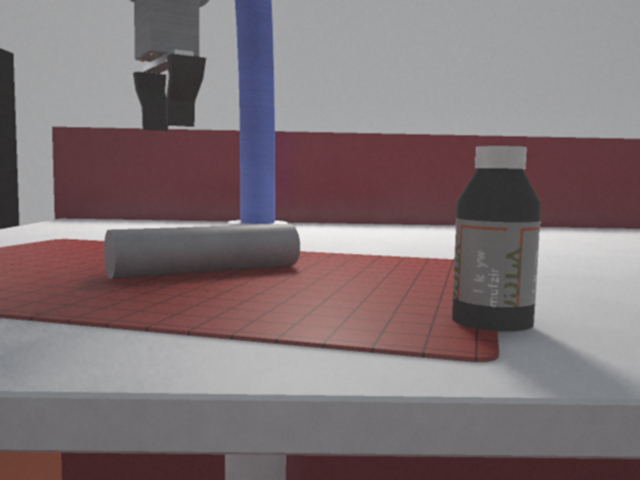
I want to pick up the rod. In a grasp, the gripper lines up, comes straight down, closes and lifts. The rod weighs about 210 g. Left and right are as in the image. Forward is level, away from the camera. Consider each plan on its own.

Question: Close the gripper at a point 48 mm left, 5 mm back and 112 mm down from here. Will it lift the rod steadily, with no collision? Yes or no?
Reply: No

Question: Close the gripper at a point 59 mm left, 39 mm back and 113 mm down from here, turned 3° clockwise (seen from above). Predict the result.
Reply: The fingers miss it, and close on air.

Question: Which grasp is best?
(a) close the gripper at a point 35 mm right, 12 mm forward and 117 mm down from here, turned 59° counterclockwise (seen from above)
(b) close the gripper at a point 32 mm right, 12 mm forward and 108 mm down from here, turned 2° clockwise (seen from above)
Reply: (b)

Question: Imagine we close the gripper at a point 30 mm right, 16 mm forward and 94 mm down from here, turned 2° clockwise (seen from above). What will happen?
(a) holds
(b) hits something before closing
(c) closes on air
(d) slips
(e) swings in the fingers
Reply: d

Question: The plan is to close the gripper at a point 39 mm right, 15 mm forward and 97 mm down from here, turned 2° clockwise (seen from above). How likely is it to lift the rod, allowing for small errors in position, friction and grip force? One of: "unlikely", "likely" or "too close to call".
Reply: too close to call

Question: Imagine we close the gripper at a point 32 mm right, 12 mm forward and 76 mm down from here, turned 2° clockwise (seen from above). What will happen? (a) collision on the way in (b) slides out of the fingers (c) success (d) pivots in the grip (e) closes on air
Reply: e

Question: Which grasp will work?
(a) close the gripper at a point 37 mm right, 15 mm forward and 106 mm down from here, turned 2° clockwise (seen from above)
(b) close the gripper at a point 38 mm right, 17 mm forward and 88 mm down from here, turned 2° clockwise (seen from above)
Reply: (a)
